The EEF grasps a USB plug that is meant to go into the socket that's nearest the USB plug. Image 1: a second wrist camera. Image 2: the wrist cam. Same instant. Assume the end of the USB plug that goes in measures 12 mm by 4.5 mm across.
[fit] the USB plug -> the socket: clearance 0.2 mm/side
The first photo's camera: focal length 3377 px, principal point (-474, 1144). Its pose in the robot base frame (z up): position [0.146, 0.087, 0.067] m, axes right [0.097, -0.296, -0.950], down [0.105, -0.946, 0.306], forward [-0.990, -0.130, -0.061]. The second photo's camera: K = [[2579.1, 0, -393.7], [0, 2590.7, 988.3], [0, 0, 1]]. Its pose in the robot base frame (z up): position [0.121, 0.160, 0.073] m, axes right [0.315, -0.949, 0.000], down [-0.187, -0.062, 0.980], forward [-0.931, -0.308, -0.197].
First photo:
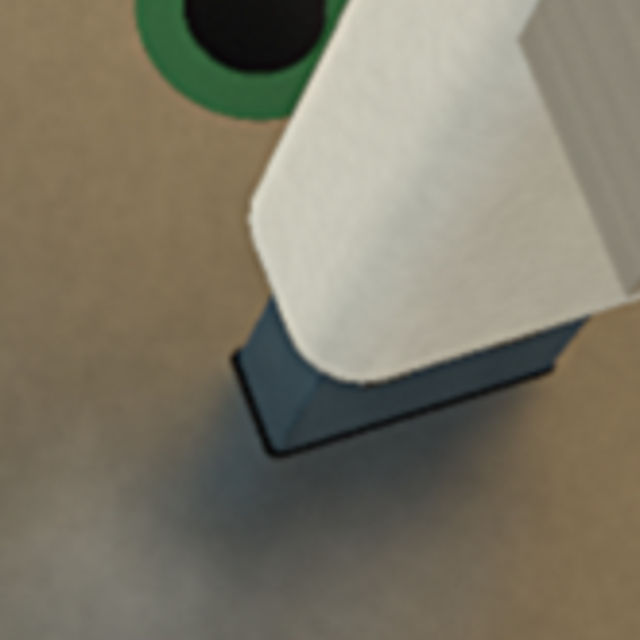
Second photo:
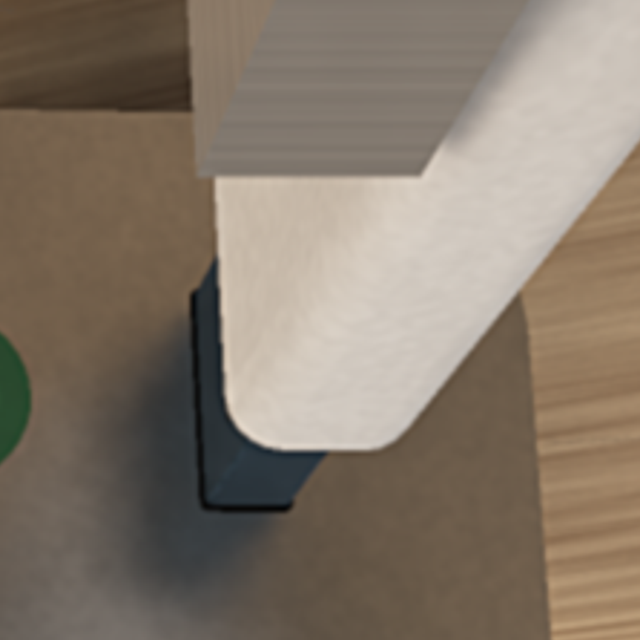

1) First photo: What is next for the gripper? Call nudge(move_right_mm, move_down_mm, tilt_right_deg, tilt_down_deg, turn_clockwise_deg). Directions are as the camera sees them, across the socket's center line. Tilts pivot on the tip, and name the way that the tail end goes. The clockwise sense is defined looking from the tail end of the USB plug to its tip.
nudge(-0.1, 0.0, 0, 0, 0)
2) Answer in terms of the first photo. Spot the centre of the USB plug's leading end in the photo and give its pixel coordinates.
(395, 360)
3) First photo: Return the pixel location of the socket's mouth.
(392, 361)
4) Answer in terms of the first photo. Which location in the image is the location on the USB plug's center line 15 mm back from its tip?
(506, 191)
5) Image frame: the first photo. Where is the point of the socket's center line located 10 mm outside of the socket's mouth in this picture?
(463, 255)
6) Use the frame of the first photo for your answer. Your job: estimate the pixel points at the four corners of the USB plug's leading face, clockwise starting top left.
(235, 353), (515, 266), (555, 367), (274, 455)
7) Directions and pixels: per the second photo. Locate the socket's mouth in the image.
(241, 399)
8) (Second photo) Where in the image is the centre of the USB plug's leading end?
(242, 397)
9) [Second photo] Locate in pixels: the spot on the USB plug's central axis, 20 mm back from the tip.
(363, 207)
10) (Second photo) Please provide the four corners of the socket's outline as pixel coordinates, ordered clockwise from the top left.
(188, 288), (281, 289), (294, 513), (199, 512)
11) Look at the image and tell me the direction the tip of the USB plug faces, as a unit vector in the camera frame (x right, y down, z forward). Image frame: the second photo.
[-0.03, 0.20, 0.98]
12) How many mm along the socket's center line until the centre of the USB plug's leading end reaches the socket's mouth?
0.2 mm
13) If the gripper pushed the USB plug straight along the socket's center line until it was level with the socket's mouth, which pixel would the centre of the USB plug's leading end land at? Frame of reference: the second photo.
(241, 398)
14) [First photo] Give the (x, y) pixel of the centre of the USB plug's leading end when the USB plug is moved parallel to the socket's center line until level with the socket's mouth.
(394, 361)
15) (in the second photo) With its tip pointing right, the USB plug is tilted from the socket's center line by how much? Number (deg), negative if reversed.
0
